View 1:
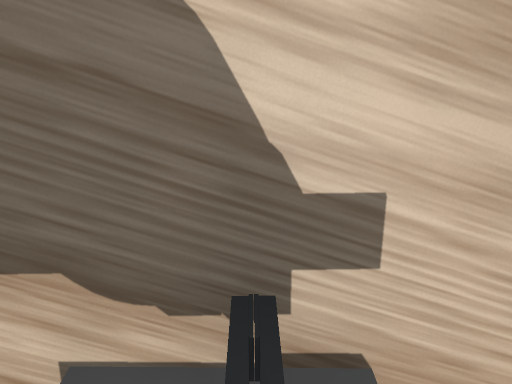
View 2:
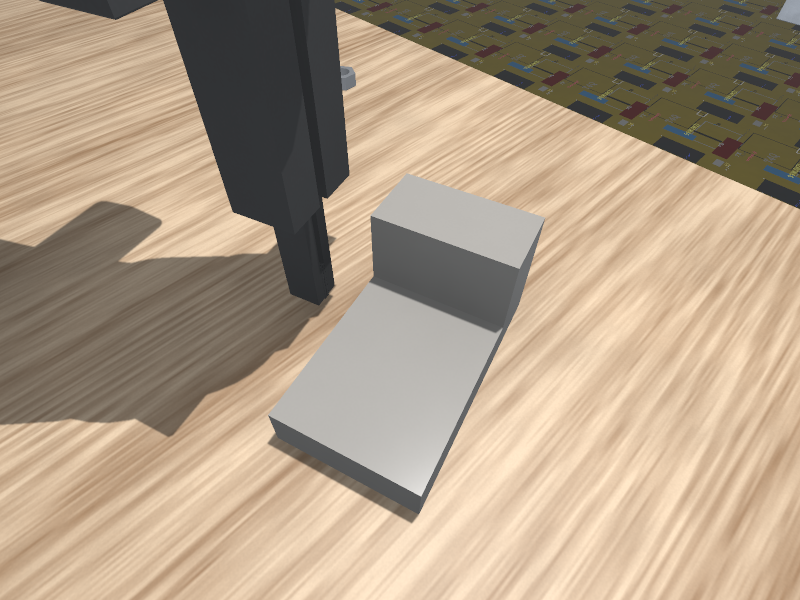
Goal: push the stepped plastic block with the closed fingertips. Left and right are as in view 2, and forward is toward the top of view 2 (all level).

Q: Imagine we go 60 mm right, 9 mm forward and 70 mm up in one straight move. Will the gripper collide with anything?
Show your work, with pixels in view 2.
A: Path of the gripper's tip: [313, 291] to [473, 129]
Height above the table: 5 mm to 75 mm
After 33 mm, a finger hits the stepped plastic block at [371, 215].
Answer: Yes.
